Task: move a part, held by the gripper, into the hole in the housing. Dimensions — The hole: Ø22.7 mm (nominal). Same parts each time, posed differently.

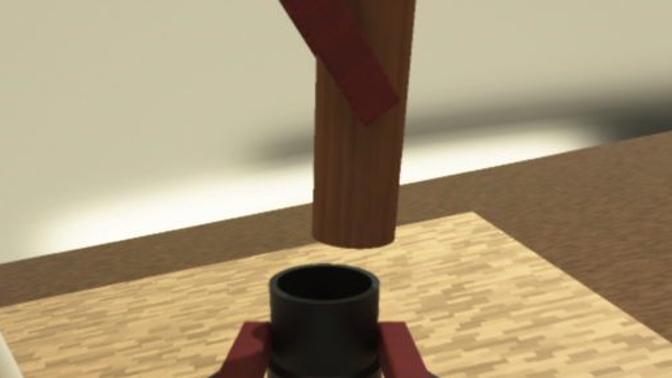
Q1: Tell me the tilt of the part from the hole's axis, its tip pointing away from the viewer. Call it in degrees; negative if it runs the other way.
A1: +1
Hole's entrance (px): (324, 281)
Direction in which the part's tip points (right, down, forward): [-0.04, 0.89, 0.45]
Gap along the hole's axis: 10.6 mm

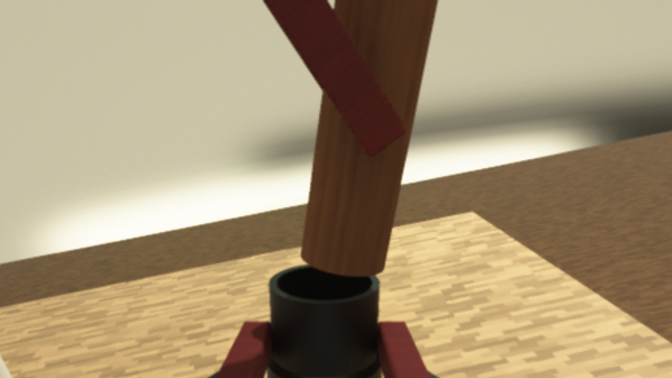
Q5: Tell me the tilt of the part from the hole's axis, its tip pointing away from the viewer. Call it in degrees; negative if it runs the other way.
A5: 0
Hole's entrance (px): (324, 281)
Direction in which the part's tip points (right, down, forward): [-0.15, 0.89, 0.43]
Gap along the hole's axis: 6.4 mm

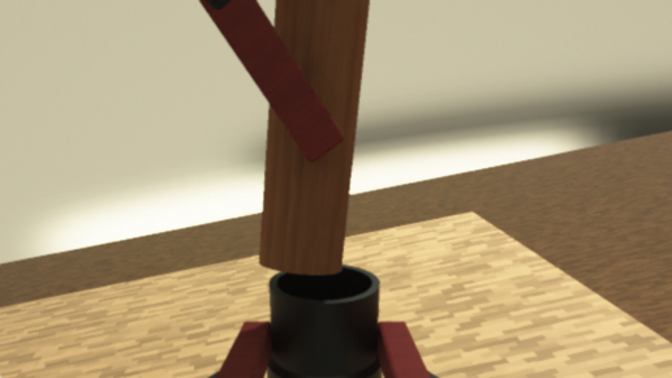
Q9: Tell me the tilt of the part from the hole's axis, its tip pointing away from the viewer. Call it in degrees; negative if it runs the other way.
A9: -9
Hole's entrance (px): (324, 281)
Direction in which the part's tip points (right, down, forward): [-0.10, 0.95, 0.29]
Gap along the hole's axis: 4.3 mm
